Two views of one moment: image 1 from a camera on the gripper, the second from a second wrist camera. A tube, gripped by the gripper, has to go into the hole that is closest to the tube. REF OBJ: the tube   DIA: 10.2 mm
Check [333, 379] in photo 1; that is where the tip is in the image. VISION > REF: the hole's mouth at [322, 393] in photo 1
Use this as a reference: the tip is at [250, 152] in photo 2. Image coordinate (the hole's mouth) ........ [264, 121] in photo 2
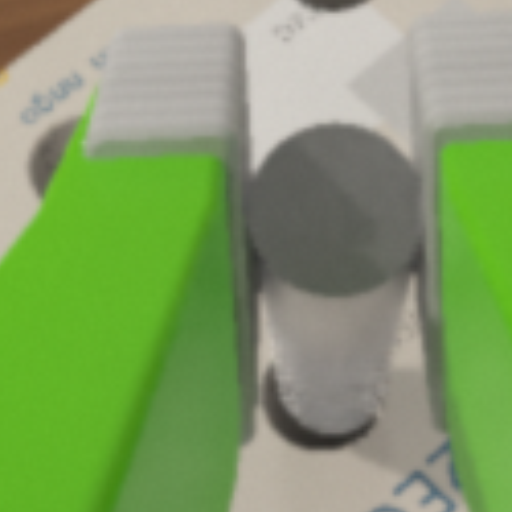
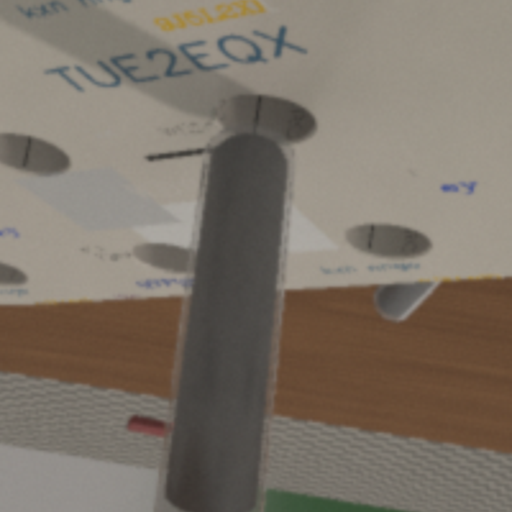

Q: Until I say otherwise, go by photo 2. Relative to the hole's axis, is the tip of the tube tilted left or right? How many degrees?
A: left, 2°
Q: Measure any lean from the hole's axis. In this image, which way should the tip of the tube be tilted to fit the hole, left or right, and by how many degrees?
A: Right, 2 degrees
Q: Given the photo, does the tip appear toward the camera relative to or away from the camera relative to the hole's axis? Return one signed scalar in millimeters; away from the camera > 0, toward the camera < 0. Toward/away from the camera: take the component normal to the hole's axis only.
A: -0.7
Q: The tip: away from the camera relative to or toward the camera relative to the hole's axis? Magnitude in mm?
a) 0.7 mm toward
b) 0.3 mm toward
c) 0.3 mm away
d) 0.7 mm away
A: a
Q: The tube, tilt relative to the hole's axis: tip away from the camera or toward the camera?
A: away
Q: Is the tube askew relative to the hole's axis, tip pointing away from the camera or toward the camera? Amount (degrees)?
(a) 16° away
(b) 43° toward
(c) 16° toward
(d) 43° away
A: a
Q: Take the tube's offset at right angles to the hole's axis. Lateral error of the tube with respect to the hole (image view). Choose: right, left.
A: Left
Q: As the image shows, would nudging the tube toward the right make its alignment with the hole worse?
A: No
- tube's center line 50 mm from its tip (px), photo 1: [334, 287]
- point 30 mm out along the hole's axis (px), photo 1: [314, 249]
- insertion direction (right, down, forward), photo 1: [-0.01, 0.50, 0.87]
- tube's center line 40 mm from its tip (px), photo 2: [213, 472]
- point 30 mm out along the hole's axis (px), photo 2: [223, 376]
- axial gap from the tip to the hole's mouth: 4.4 mm
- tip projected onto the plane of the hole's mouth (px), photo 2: [256, 116]
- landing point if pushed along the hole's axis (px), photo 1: [333, 398]
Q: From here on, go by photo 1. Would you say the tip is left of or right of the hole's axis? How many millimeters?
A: right, 1.0 mm
